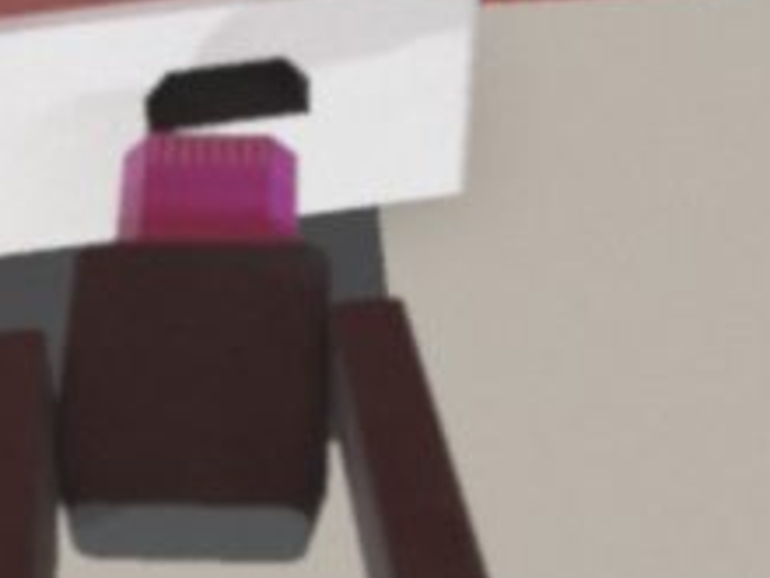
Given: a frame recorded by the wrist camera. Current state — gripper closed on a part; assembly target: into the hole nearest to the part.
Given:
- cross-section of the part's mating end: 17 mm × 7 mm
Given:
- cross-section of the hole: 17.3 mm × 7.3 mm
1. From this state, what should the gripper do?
Tilt the part's tail end 14 degrees right and 11 degrees towards the camera, pivoting on its tip. Move the part 3 mm right. Then push it straight in.
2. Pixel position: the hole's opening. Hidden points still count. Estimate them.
[227, 94]
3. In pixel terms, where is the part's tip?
[211, 157]
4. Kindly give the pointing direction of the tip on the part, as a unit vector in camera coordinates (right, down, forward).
[0.05, -0.85, 0.53]
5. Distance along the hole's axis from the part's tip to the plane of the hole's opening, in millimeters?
11 mm
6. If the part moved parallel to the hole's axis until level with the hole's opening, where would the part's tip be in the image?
[195, 100]
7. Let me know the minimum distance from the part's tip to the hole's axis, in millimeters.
3 mm
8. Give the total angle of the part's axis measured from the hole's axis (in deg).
18 degrees
